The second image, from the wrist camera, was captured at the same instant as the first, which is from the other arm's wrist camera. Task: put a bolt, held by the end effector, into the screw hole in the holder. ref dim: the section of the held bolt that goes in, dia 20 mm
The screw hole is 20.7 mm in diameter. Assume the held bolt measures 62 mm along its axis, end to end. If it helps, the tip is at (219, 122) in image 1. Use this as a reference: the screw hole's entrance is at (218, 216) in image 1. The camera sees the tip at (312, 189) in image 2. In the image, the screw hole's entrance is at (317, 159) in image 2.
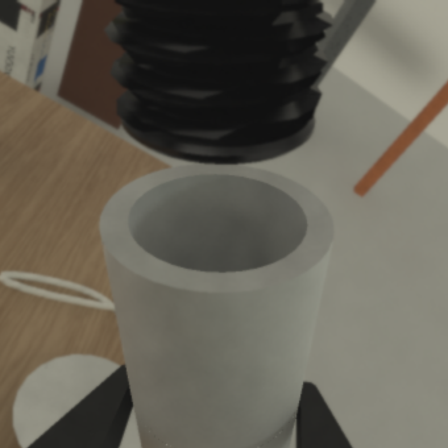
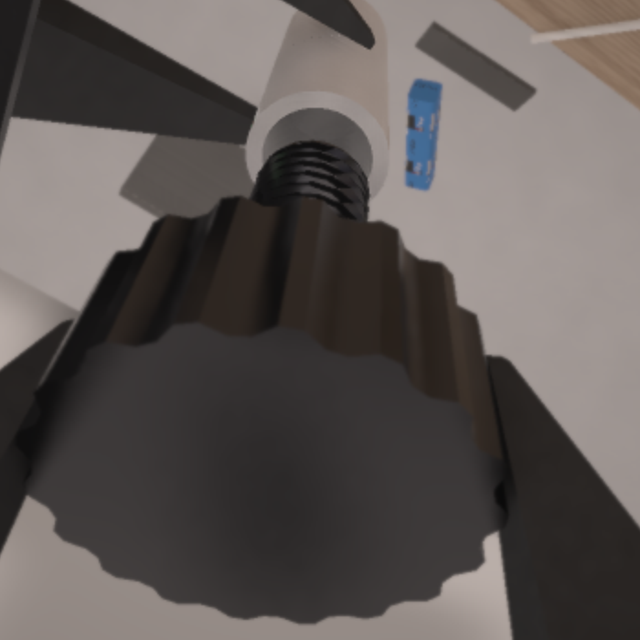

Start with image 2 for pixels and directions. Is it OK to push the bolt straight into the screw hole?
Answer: Yes. It's lined up and straight, so slide it straight in.
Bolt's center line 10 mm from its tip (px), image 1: (220, 6)
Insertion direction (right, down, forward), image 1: [-0.06, 0.72, 0.69]
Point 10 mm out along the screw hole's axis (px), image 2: (312, 186)
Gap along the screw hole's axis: 1.09 cm
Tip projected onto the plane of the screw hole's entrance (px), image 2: (317, 159)
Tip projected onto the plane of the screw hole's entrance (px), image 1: (218, 216)
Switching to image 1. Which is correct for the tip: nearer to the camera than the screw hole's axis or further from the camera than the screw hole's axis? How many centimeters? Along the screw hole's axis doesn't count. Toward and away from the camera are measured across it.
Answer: 0.00 cm
